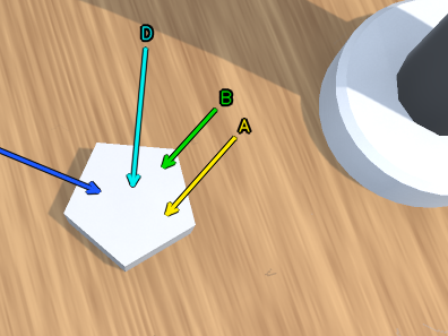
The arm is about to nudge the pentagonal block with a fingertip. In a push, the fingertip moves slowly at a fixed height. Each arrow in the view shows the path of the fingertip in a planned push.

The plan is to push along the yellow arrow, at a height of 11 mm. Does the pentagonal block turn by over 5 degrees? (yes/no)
yes
